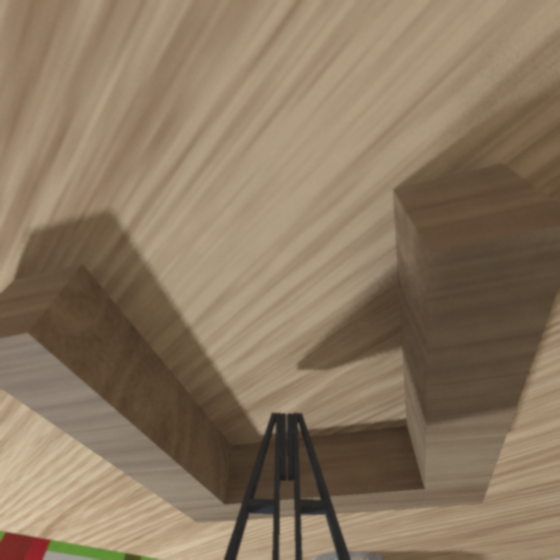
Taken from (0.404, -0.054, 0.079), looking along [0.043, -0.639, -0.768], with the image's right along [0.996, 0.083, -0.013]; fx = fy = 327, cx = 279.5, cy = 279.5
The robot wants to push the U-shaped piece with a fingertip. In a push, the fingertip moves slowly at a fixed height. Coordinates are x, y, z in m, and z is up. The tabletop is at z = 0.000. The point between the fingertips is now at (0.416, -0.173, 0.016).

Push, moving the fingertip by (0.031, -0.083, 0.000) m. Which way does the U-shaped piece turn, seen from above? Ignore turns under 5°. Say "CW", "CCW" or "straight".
straight

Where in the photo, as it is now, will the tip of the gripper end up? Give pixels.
(329, 494)

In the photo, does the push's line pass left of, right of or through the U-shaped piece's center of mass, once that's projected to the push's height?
Through it
